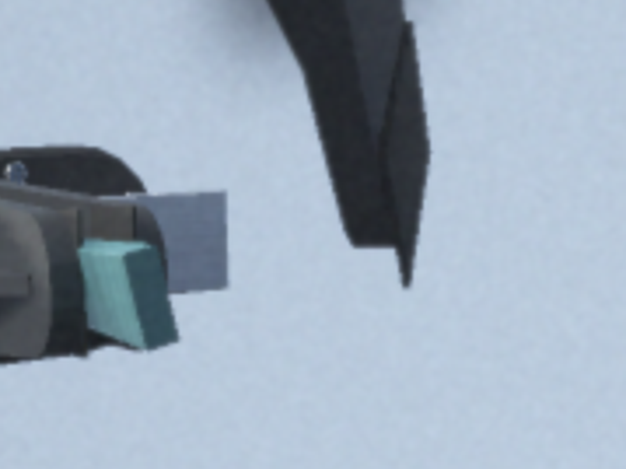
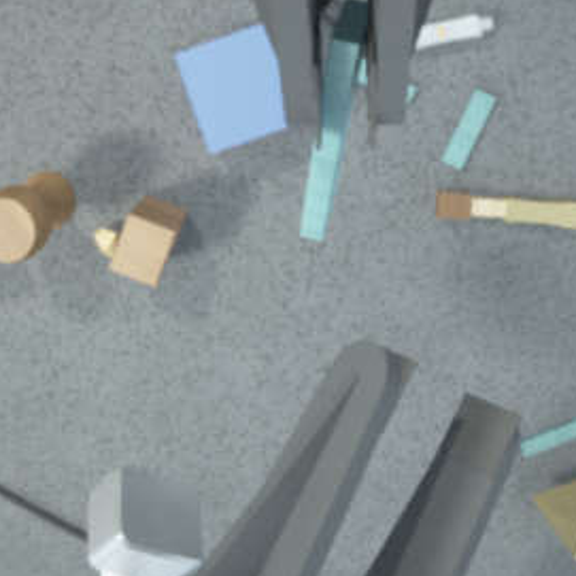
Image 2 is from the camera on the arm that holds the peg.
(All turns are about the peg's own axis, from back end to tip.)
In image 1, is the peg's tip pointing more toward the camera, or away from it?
toward

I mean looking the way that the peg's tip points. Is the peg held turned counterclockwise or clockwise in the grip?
clockwise
